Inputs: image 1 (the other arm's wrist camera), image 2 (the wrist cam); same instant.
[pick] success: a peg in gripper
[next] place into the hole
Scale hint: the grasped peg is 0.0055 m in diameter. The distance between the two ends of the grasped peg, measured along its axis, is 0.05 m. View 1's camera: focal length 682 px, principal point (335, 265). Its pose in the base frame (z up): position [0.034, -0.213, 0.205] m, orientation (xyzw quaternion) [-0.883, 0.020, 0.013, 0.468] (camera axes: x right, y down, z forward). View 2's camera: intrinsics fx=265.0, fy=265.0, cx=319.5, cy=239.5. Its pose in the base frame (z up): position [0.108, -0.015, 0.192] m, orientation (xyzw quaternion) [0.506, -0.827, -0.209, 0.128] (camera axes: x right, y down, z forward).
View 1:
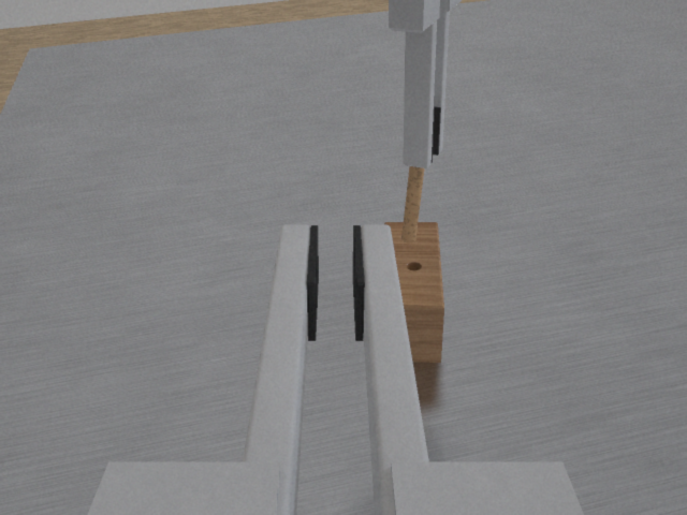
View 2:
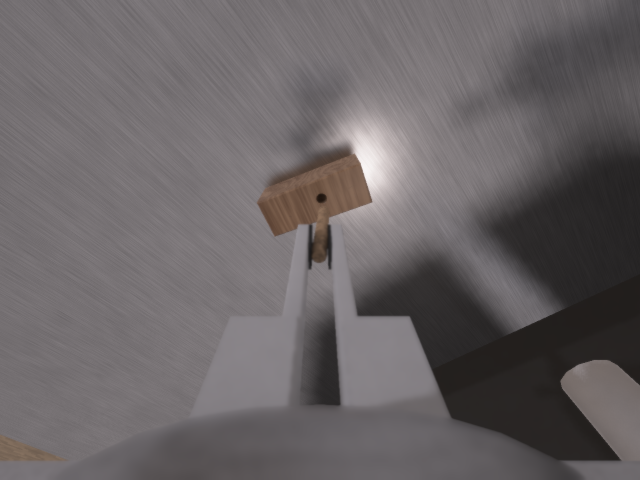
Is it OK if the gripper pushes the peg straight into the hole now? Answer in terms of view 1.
No. Swing the peg's back end 5° to the left, pivoting on its tip. Move the peg 2.4 mm to the right. Then push it straight in.
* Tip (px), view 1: (408, 240)
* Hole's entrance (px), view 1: (414, 266)
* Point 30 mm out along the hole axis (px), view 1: (415, 198)
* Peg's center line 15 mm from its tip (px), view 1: (412, 205)
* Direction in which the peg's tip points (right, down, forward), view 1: [-0.04, 0.84, 0.55]
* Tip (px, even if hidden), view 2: (324, 210)
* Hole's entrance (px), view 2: (321, 198)
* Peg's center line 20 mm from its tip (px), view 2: (322, 225)
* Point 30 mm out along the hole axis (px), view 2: (322, 221)
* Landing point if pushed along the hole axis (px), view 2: (323, 202)
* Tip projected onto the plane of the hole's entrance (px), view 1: (407, 266)

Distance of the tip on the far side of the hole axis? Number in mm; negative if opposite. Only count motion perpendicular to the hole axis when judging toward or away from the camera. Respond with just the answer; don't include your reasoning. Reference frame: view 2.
2.2

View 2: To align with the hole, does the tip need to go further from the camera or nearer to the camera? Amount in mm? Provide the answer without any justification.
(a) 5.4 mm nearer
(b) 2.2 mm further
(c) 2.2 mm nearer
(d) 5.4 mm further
c

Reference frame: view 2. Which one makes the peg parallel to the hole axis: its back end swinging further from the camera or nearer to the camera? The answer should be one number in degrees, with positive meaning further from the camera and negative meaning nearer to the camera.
4
